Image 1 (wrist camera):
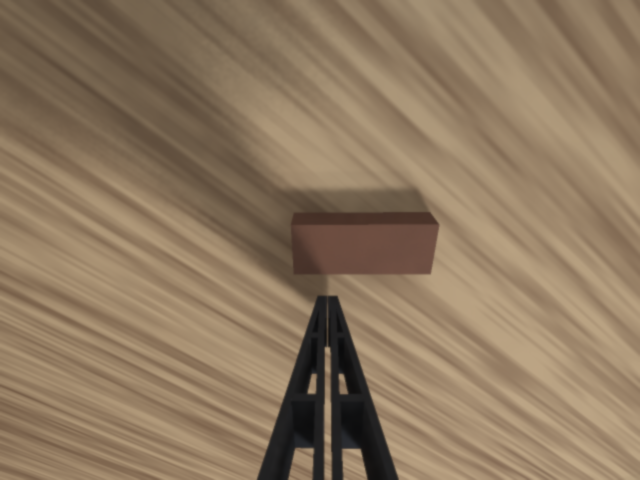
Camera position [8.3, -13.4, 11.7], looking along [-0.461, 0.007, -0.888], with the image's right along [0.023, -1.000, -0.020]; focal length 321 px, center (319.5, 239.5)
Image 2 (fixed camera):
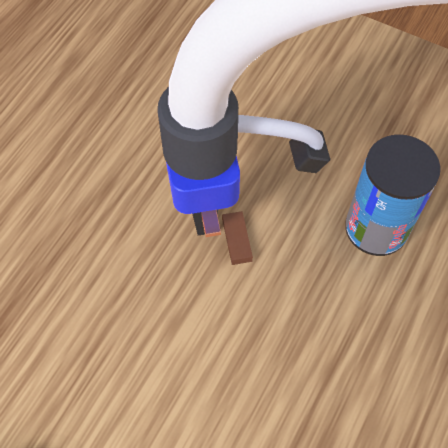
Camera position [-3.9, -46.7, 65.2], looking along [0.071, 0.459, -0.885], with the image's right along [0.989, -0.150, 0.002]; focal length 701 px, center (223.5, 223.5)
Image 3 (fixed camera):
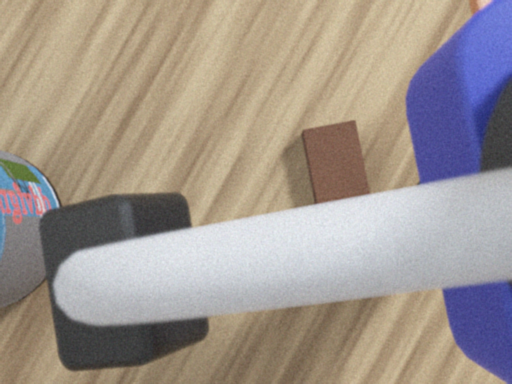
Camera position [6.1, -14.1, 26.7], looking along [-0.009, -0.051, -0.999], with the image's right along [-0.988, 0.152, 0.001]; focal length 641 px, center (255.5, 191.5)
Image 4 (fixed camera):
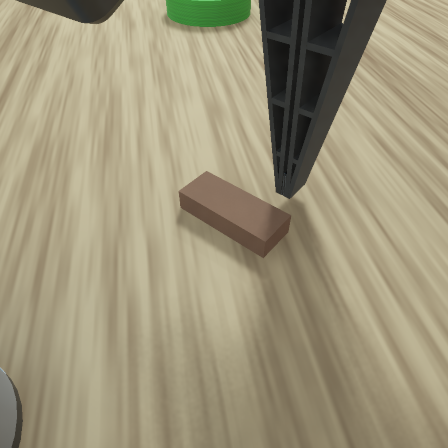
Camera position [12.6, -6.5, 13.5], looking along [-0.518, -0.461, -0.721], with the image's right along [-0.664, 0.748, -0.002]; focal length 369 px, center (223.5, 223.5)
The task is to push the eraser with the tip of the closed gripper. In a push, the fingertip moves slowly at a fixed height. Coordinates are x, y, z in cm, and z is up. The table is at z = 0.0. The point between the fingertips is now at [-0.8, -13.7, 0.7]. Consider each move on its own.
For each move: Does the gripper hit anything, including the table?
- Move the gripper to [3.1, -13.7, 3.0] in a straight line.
No
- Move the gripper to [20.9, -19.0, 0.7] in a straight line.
Yes
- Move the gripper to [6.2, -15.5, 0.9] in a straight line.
Yes
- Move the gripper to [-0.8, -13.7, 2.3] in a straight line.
No
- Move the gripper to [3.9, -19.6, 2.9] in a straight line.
No
